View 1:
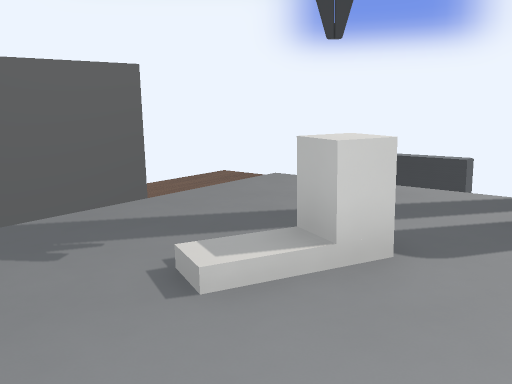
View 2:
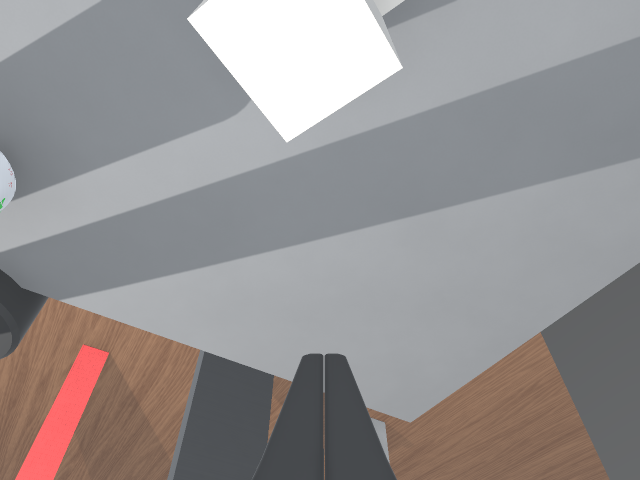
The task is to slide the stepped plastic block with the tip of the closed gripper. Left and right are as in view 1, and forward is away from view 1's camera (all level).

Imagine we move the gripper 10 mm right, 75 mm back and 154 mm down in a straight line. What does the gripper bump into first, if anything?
The stepped plastic block
